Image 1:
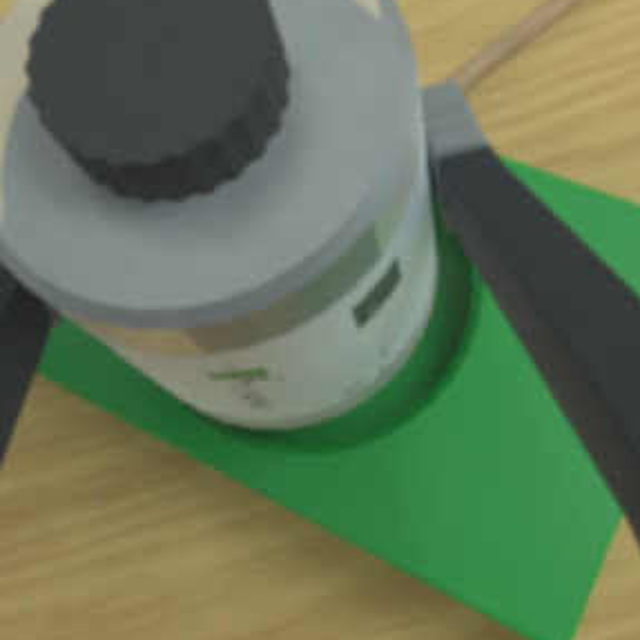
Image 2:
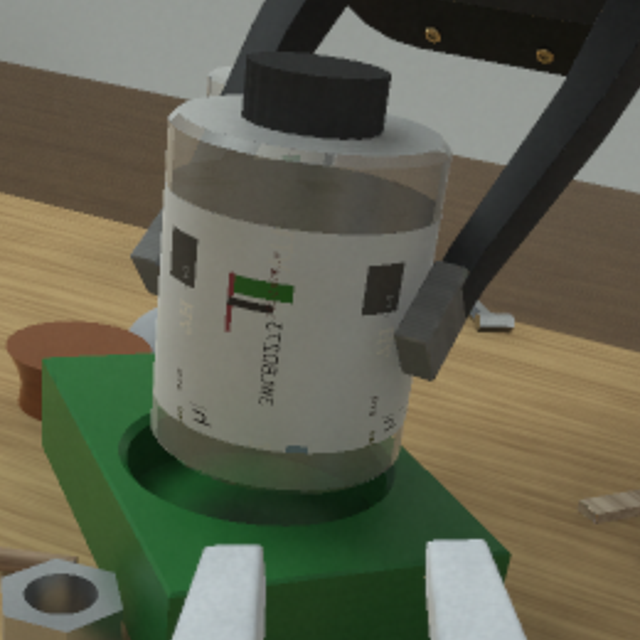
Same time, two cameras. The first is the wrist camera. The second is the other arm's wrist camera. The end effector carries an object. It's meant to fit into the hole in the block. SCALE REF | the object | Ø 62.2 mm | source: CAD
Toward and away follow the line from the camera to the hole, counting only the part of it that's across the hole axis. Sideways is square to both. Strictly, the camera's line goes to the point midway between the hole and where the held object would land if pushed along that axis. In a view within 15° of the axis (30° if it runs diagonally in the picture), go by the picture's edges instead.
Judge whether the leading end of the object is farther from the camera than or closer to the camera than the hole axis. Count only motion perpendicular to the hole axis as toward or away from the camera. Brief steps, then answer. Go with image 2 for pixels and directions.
Image 2: lower end at (275, 437), hole at (258, 455)
Image 1: lower end at (276, 272), hole at (304, 279)
Let g be the gap along the axis, d the offset away from image 2's camera, and s the offset to the right in image 2
s ≈ 3.9 mm
In image 2 it looks 5.0 mm out along the axis: 0.89 g + 0.45 d = 5.0
In image 1 it looks 3.6 mm out along the axis: 0.33 g - 0.91 d - 0.23 s = 3.6
Solving: g = 6.9 mm, d = -2.5 mm
Answer: closer
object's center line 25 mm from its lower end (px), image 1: (251, 229)
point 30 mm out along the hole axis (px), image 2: (270, 345)
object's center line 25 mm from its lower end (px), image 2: (286, 344)
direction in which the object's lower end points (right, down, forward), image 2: [-0.11, 0.86, 0.49]
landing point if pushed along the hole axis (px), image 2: (272, 461)
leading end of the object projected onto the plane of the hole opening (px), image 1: (282, 282)
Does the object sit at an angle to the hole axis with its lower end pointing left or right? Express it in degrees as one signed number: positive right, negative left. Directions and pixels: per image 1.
0
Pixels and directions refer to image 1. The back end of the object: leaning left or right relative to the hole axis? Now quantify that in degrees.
0 degrees
